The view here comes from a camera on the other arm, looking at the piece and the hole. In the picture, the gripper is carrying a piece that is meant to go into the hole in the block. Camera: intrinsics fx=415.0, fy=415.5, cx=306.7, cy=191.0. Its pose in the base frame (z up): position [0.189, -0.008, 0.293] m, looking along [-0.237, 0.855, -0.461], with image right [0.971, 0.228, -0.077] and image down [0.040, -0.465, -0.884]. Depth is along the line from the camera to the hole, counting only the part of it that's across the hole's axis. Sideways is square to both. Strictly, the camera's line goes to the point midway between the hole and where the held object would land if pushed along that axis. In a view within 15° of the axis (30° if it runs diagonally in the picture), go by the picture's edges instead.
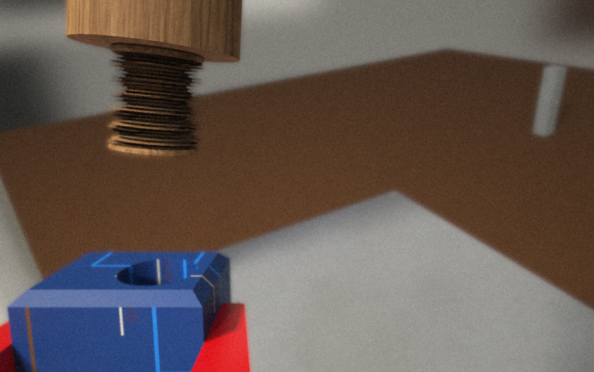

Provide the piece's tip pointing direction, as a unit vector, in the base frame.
[-0.11, -0.31, -0.94]
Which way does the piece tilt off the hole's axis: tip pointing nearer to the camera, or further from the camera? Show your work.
Tip at (155, 151)
20 mm back along its center line: (159, 34)
If it were straight, that would be at (148, 34)
The difference has a component of 1.5 px nearer to the camera
At about 1.15 px/mm, that's 1.5 / 1.15 = 1.3 mm
Its rear end leans asin(1.3 / 20) = 4° that way, so its tip points further from the camera
Answer: further
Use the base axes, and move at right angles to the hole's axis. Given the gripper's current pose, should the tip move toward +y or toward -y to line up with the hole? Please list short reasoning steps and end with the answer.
Move to the right ≈ -0.8 mm, along [0.83, 0.53, -0.18]
Move further from the camera ≈ 14.0 mm, along [-0.56, 0.78, -0.26]
y: -0.8 × 0.53 + 14.0 × 0.78 = 10.5 mm
Answer: +y
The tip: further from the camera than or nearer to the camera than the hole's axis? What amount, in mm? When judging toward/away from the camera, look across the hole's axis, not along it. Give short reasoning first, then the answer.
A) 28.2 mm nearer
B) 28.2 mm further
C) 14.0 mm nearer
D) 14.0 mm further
Tip at (155, 151), hole at (158, 271)
Gap along the axis ≈ 27.2 mm
Pushed straight in, it lands at (164, 294)
Its miss has a component of 24.3 px nearer to the camera
Scale that way ≈ 1.74 px/mm
Offset = 24.3 / 1.74 = 14.0 mm
Answer: C
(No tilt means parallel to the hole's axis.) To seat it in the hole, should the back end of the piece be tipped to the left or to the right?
left
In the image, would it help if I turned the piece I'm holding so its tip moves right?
Yes
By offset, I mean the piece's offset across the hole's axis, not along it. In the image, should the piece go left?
Yes
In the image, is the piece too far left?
No
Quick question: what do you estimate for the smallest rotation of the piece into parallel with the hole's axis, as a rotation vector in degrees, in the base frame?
[0, -6, 2]
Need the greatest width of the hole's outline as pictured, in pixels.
81
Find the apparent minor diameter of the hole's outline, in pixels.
25
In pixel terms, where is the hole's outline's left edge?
(116, 275)
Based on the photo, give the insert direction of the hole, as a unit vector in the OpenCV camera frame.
[0.00, 0.99, 0.16]
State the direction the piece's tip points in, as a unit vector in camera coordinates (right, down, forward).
[-0.10, 0.98, 0.19]
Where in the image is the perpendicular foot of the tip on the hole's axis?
(150, 147)
